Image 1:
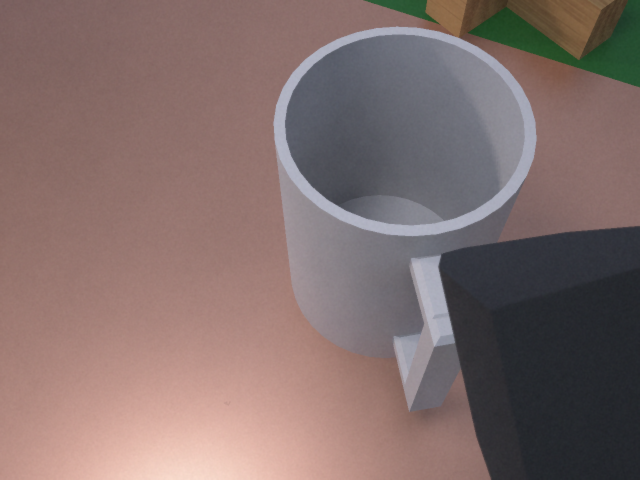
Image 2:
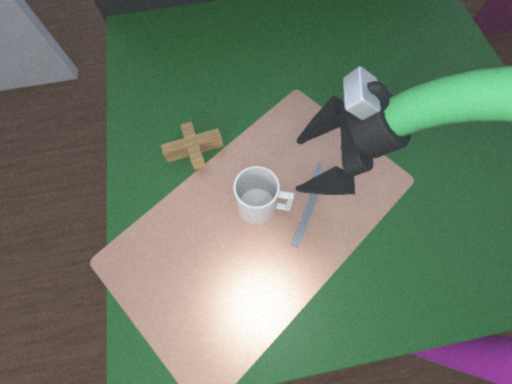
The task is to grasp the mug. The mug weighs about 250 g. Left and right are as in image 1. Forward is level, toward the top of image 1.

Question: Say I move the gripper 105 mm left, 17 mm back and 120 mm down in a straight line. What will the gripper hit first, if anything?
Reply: The mug
